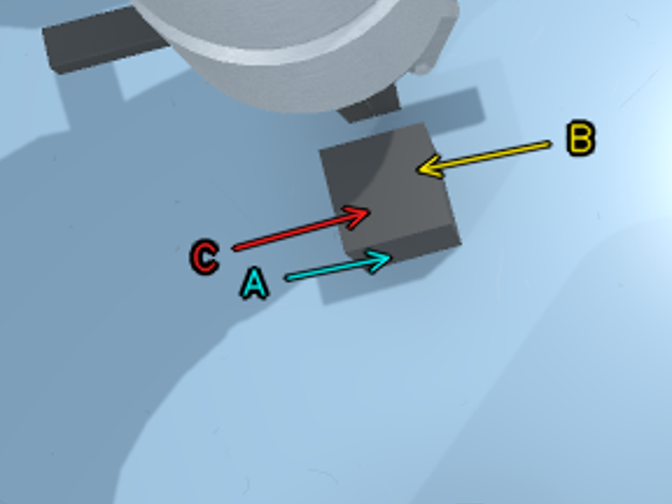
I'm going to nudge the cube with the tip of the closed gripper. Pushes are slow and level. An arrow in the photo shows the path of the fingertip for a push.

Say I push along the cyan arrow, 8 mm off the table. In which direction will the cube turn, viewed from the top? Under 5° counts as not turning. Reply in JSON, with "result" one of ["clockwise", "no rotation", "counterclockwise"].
{"result": "counterclockwise"}
